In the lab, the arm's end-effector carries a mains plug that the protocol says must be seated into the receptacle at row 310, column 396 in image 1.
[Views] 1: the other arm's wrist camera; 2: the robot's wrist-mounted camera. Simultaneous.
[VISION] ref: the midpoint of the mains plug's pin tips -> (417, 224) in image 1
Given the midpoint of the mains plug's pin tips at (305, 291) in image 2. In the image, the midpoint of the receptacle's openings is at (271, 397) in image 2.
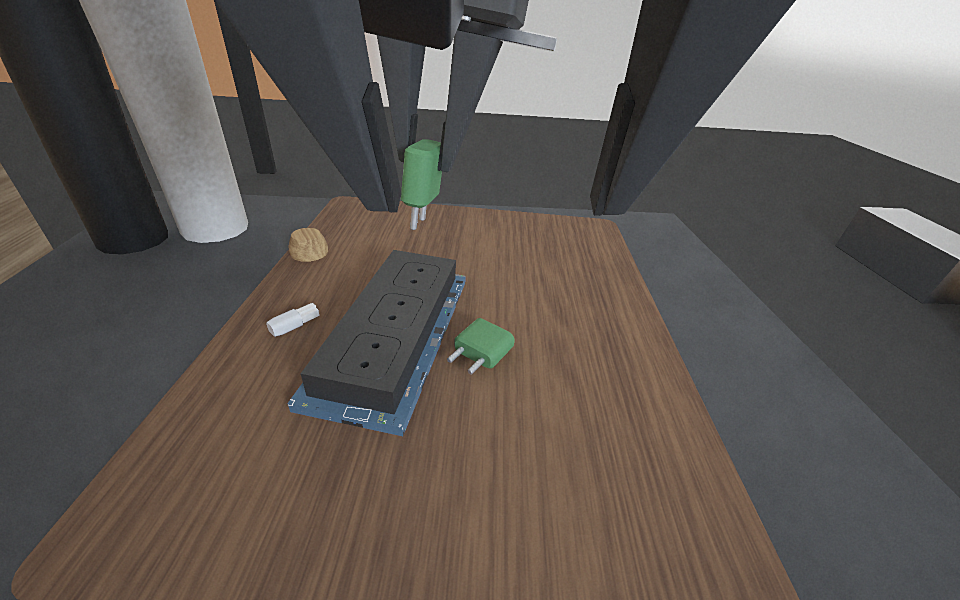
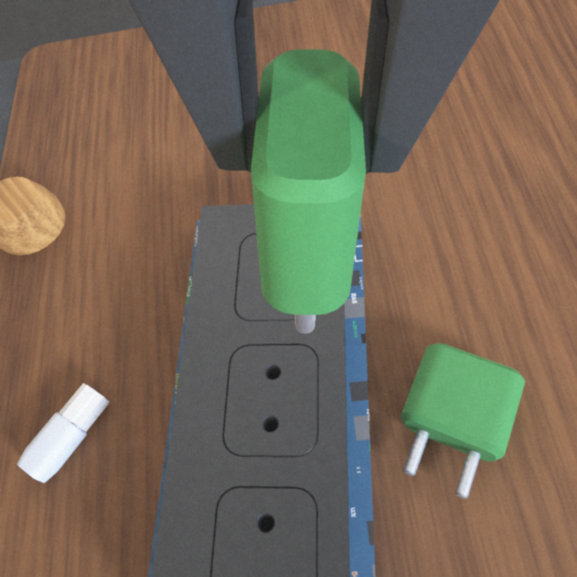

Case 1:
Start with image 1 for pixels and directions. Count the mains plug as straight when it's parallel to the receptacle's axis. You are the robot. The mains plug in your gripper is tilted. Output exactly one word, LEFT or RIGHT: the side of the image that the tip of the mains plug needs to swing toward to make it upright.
RIGHT
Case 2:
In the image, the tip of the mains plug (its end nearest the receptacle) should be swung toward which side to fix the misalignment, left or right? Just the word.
right
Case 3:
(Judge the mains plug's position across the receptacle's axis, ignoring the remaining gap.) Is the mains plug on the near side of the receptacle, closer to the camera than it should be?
Yes
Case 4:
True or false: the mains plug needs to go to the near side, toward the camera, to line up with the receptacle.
False
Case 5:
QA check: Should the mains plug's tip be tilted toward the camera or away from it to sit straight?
The tip should be tilted 5° away from the camera.
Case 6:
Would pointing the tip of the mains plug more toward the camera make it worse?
Yes
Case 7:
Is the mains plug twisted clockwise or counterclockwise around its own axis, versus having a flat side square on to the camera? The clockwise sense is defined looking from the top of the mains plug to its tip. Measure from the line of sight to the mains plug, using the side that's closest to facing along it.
clockwise
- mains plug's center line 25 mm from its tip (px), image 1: (421, 186)
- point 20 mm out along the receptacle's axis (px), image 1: (395, 288)
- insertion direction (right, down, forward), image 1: [-0.07, 0.80, 0.59]
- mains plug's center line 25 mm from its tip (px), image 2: (307, 217)
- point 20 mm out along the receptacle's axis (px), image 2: (263, 377)
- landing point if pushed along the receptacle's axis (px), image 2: (322, 397)
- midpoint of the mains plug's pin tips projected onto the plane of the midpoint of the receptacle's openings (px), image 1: (419, 314)
